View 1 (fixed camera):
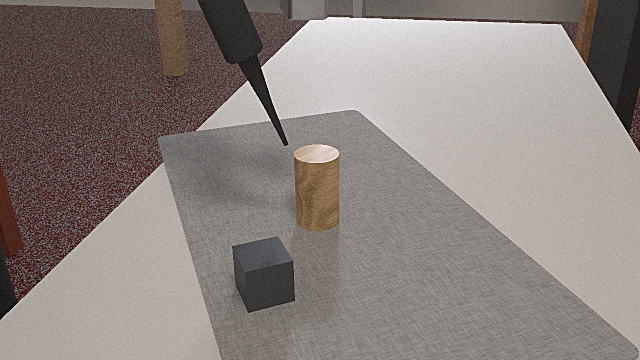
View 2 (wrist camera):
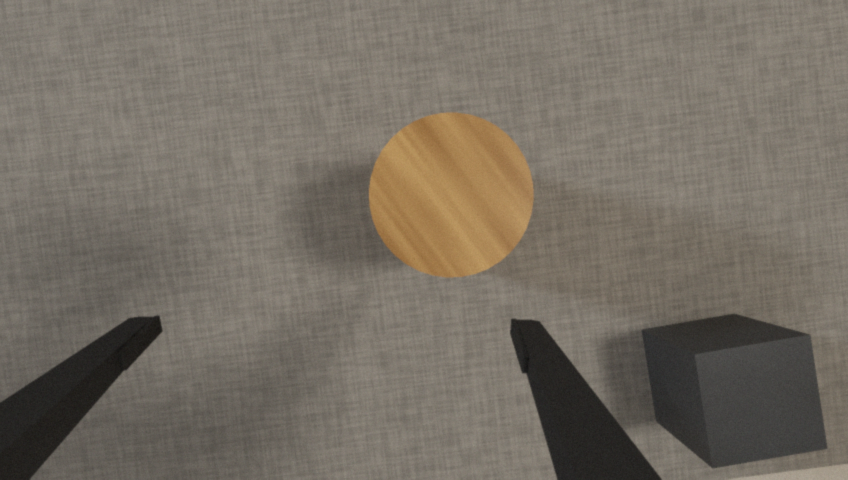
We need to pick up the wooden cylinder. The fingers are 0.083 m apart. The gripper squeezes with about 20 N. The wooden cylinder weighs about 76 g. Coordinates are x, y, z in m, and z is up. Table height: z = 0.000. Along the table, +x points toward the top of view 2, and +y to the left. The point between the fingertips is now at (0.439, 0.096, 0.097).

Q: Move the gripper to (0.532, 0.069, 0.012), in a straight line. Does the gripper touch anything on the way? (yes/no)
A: yes

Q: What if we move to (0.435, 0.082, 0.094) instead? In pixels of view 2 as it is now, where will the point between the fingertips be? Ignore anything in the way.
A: (396, 339)

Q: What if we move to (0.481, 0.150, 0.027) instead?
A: (223, 177)
